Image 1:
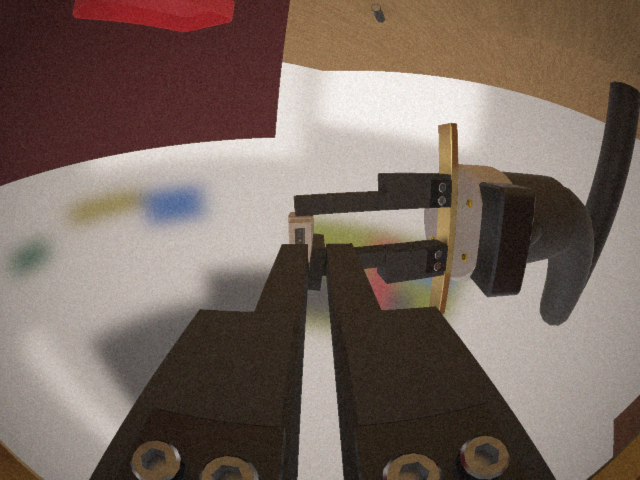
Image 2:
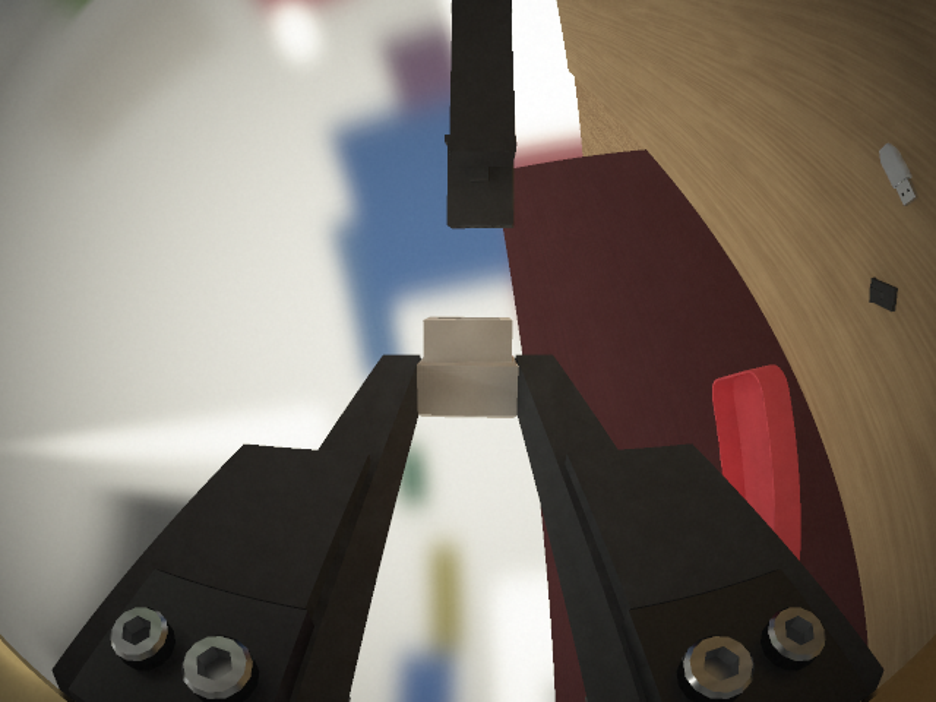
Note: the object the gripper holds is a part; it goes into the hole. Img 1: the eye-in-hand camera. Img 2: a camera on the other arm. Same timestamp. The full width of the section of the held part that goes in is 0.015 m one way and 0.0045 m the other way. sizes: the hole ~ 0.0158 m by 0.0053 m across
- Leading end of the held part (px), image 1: (316, 250)
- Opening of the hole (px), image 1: (300, 243)
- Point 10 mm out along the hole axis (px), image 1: (298, 248)
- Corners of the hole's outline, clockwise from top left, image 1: (294, 228), (304, 228), (305, 257), (295, 257)
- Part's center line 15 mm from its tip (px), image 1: (316, 262)
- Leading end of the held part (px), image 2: (481, 226)
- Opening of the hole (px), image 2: (468, 318)
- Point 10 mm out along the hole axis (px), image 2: (468, 278)
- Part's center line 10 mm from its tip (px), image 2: (481, 185)
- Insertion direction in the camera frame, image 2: [0.00, 0.99, 0.15]
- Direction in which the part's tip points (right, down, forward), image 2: [0.00, 0.99, 0.15]
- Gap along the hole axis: 22 mm
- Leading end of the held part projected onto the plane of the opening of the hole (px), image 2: (480, 321)
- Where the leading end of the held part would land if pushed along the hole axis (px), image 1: (316, 237)
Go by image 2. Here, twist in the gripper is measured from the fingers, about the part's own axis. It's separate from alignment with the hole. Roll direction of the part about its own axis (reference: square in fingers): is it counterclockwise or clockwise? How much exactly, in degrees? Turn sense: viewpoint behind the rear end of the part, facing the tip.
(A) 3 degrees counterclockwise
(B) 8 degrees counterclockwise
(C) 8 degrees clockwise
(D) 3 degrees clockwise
C
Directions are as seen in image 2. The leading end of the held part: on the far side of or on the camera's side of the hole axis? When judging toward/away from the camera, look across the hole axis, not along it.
Camera's side
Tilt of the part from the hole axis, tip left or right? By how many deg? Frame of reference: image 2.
0 degrees
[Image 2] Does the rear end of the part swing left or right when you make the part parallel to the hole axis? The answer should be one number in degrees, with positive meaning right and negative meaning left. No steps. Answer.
0
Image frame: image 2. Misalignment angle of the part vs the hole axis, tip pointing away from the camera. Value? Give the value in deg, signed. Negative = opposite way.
0
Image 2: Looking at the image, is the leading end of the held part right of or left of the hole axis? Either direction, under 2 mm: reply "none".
Right
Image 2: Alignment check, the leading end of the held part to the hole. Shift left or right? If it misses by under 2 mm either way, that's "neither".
Left
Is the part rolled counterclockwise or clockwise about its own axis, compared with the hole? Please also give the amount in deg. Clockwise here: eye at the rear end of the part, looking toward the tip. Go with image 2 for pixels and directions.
8 degrees clockwise
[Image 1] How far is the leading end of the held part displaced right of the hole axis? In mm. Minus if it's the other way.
8
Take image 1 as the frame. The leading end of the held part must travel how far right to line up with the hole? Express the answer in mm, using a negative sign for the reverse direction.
-8
